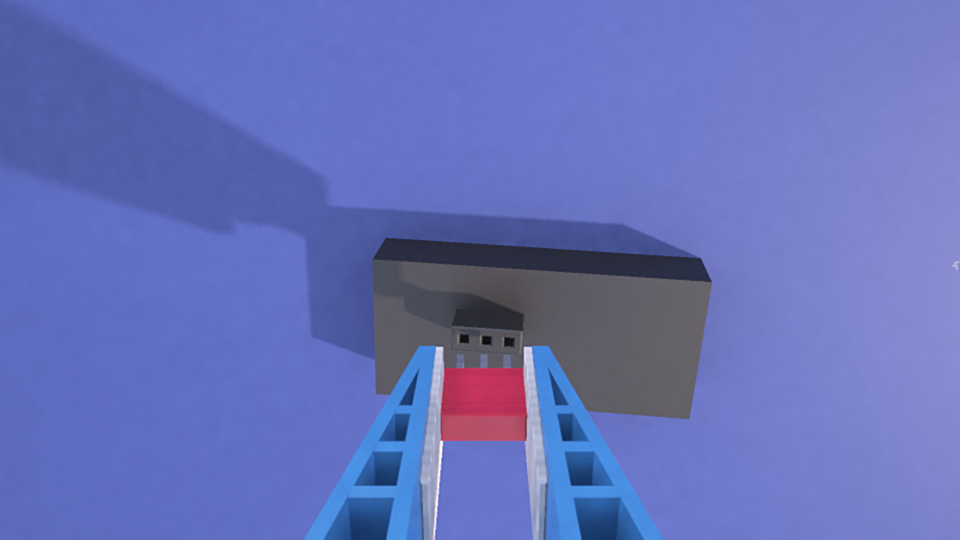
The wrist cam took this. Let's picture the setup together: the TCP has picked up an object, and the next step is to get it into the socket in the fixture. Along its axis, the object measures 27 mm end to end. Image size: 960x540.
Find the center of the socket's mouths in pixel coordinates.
(486, 341)
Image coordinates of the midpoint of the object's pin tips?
(483, 357)
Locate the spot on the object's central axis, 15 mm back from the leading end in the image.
(483, 394)
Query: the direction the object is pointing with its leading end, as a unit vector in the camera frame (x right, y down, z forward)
[0.00, -0.39, 0.92]
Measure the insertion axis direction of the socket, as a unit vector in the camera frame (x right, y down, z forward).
[0.09, -0.39, 0.92]
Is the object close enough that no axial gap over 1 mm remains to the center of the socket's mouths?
No
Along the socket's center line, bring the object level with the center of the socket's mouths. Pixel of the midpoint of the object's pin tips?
(486, 345)
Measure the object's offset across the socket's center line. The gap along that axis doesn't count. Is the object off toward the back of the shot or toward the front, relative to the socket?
Toward the back
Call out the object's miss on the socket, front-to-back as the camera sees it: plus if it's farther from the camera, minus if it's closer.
+1.1 mm
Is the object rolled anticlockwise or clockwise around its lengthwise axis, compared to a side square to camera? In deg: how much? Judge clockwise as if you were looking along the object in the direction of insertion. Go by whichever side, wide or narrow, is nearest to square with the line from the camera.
0 degrees
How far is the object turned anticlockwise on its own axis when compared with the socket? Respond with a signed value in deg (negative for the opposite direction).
2
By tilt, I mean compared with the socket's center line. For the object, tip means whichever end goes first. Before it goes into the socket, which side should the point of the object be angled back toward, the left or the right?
It should be angled back toward the right.
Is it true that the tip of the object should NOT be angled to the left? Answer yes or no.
yes
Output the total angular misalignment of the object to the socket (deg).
5
